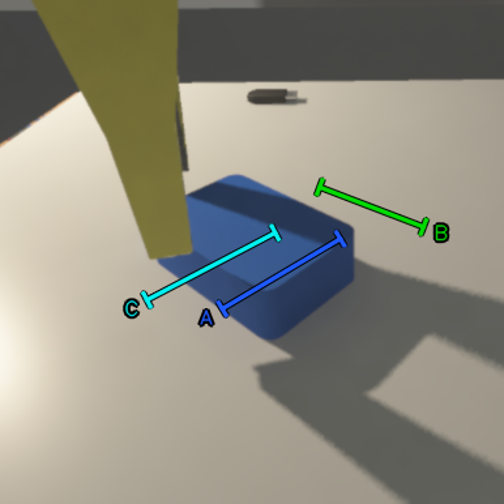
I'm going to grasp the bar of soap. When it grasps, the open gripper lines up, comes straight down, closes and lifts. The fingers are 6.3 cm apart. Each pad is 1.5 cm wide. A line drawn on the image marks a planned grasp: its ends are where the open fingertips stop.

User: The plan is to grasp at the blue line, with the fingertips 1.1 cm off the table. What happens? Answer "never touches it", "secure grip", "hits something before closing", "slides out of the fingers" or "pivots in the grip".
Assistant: secure grip
